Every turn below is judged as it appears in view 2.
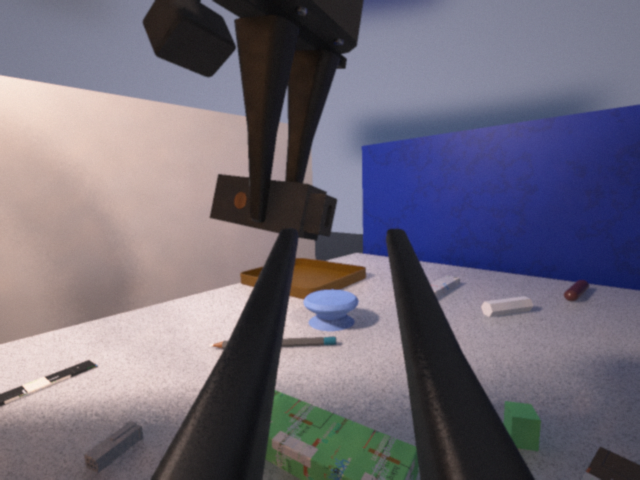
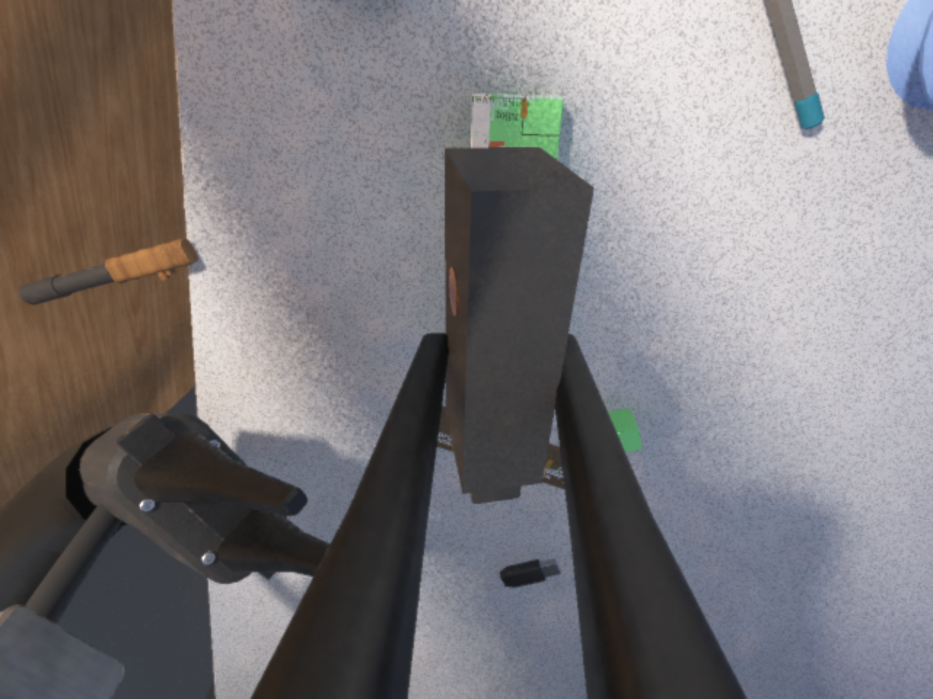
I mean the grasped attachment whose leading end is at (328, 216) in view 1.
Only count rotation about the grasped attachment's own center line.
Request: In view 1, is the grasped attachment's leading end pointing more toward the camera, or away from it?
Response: Toward
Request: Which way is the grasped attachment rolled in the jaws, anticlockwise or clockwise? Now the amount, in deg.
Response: Anticlockwise, 13°
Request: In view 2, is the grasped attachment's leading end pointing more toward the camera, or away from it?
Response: Away
